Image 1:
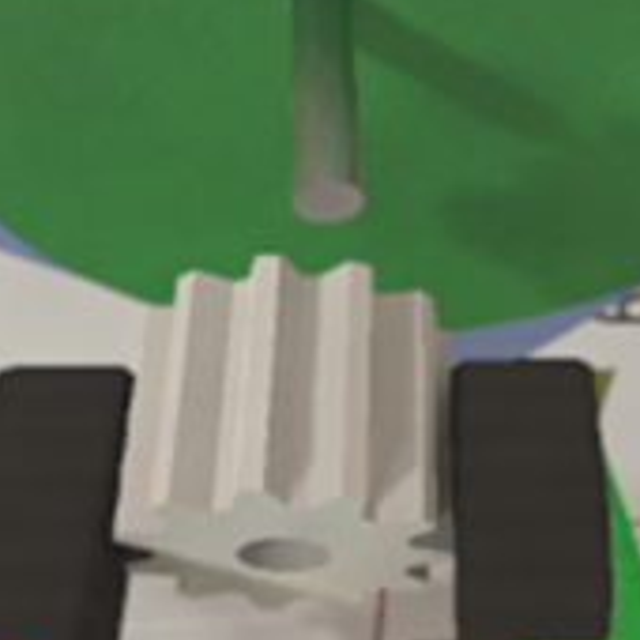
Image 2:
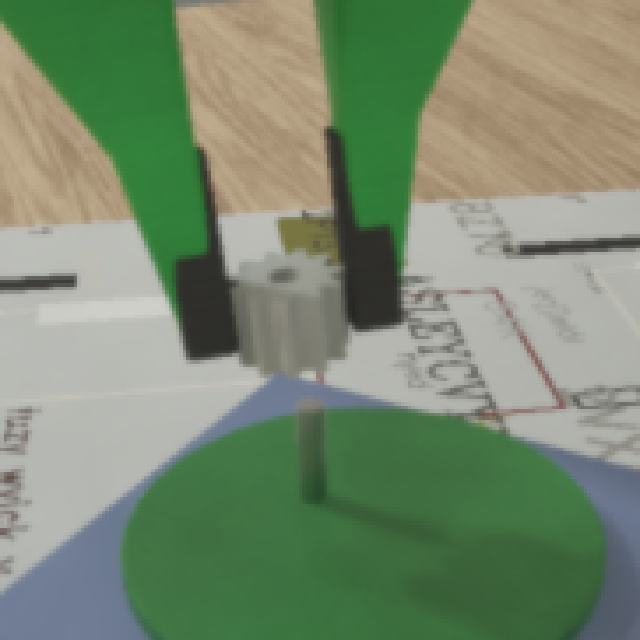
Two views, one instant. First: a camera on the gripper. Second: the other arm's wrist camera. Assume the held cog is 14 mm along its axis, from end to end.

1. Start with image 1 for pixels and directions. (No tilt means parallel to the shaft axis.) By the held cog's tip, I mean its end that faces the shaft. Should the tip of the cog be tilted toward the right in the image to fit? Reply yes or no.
no
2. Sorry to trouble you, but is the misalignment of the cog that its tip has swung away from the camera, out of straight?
No
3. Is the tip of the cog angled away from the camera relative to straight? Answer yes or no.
no
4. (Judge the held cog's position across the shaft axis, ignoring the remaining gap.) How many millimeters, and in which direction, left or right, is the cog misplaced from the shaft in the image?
2.4 mm, left
